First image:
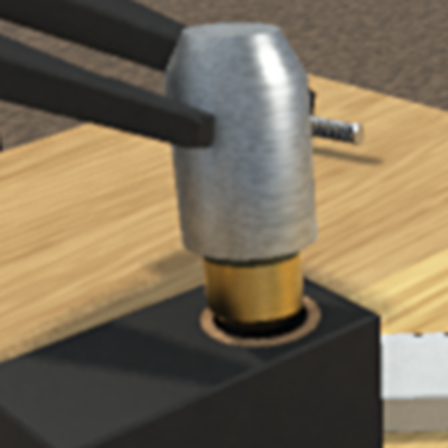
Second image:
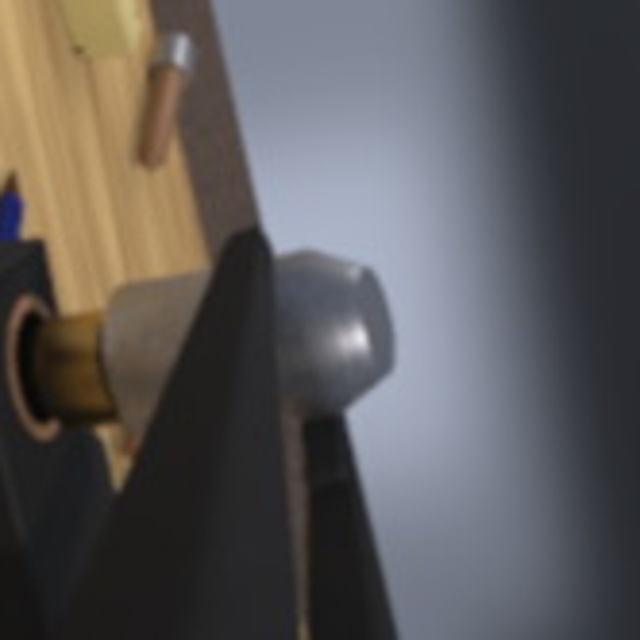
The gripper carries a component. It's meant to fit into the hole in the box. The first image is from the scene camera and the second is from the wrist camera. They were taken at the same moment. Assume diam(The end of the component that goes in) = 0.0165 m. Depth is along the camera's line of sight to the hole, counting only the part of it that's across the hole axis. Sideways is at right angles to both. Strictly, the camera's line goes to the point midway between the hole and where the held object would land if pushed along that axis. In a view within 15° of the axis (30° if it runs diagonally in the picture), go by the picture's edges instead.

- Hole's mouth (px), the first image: (260, 316)
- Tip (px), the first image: (257, 317)
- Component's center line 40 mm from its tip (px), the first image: (235, 75)
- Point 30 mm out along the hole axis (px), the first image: (245, 149)
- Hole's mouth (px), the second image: (37, 367)
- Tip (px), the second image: (48, 375)
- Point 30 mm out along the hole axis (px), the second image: (253, 346)
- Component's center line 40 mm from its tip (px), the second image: (327, 330)
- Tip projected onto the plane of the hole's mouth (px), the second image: (42, 375)
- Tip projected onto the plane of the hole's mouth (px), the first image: (257, 321)
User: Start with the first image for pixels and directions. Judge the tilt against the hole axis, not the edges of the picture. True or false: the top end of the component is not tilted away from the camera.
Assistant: False
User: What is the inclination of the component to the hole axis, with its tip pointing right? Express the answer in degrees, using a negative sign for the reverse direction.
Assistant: 0
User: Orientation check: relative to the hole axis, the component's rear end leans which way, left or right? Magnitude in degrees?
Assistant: 0°
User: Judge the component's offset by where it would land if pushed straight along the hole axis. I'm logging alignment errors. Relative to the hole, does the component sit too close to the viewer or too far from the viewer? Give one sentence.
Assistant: It sits too close to the viewer.
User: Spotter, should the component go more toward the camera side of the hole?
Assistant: No
